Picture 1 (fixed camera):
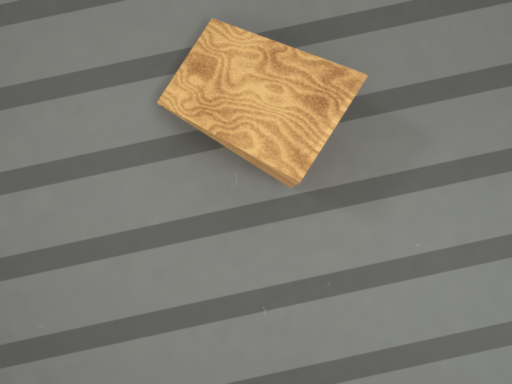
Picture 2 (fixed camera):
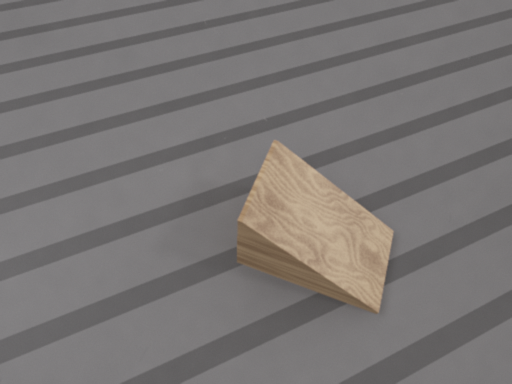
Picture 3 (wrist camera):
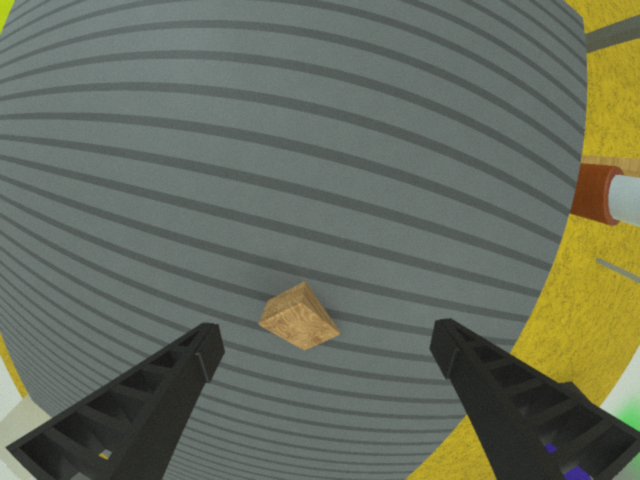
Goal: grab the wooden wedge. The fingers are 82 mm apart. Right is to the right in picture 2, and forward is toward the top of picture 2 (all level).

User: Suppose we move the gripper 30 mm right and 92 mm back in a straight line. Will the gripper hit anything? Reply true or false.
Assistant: false
